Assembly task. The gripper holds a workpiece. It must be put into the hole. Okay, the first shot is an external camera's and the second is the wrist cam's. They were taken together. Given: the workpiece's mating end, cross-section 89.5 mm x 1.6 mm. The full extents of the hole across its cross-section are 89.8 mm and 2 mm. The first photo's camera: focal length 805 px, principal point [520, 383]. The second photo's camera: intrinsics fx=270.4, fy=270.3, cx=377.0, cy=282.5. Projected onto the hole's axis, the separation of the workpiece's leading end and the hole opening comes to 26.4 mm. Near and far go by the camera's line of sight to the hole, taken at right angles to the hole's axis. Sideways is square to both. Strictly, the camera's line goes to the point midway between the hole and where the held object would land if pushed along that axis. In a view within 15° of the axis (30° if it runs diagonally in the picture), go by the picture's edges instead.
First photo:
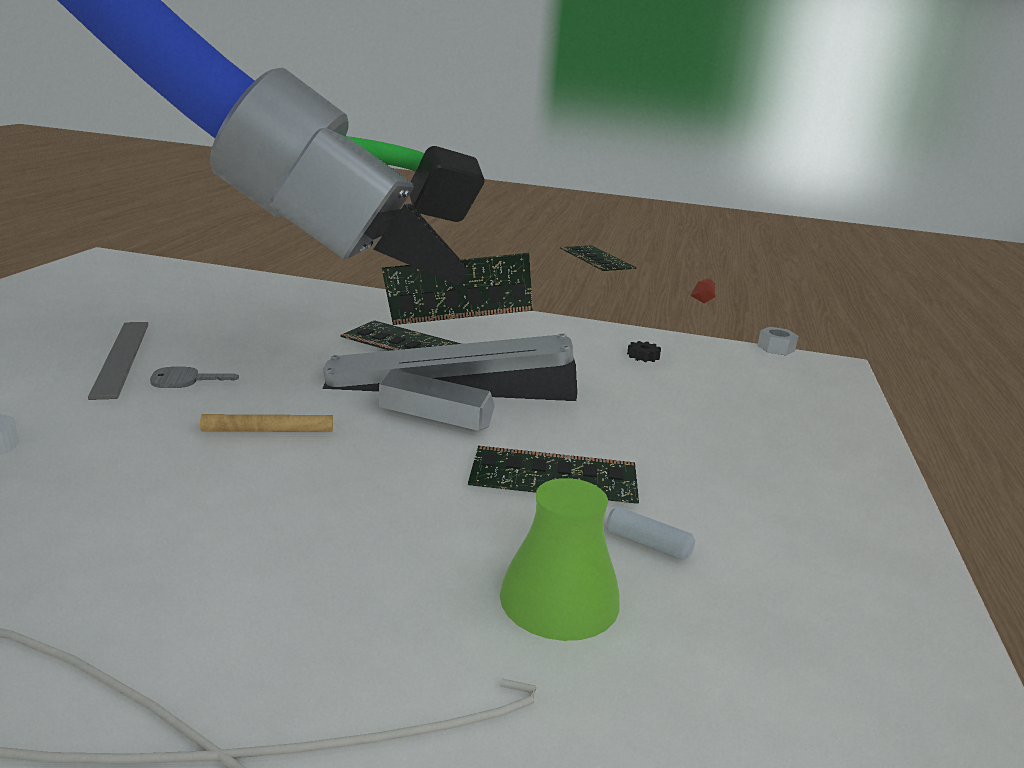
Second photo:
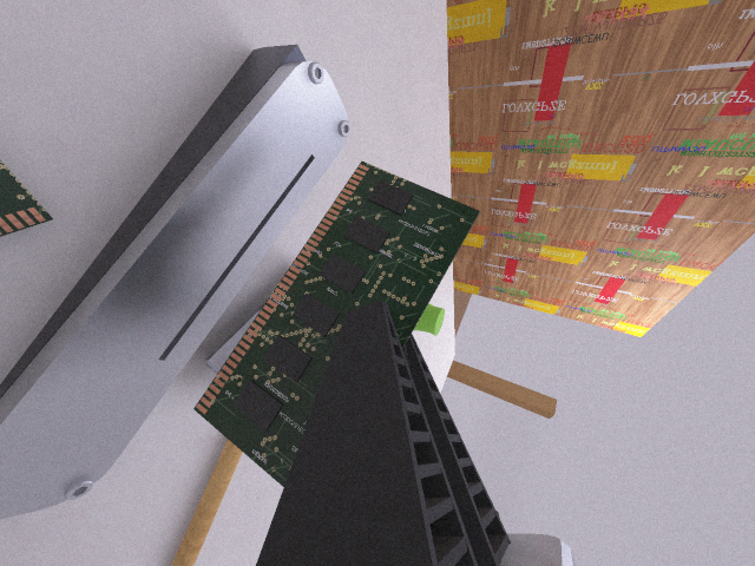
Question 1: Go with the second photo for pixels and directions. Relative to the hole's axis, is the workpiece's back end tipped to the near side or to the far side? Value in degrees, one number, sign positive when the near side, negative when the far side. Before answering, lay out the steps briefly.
If it were straight, the workpiece would be seen about 43° from end-on
It's seen about 58° from end-on
Its back end leans 58 - 43 = 15° to the far side, so its leading end points to the near side
So: -15
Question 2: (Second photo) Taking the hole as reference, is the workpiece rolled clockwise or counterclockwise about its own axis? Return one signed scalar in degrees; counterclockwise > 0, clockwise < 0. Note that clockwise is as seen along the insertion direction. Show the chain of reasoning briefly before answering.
Across its leading end, its midline runs from [200, 401] to [358, 167]
Matched to the hole, that would run from [197, 401] to [358, 169]
So it's rolled about 1° counterclockwise
So: 1
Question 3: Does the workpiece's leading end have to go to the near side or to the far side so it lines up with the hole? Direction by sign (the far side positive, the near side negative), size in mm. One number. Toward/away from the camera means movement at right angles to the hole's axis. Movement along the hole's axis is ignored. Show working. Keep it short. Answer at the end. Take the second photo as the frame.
The second photo: leading end at [285, 274], hole at [243, 249]
The first photo: leading end at [463, 317], hole at [467, 356]
Let g be the gap along the axis, d the offset away from the second photo's camera, and s the offset downward in the second photo
s ≈ 0.0 mm
In the second photo it looks 13.6 mm out along the axis: 0.57 g + 0.82 d = 13.6
In the first photo it looks 25.2 mm out along the axis: 0.93 g - 0.37 d = 25.2
Solving: g = 26.4 mm, d = -1.8 mm
So: 1.8
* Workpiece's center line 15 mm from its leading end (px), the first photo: [460, 297]
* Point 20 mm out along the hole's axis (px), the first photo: [464, 327]
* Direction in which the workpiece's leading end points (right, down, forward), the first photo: [0.06, 0.77, 0.63]
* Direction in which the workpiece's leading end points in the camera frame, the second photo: [-0.85, -0.47, 0.25]
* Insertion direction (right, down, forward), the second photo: [-0.78, -0.38, 0.49]
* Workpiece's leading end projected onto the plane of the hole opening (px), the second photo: [239, 247]
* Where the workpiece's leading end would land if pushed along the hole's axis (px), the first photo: [467, 355]
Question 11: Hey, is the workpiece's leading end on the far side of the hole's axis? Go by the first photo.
Yes
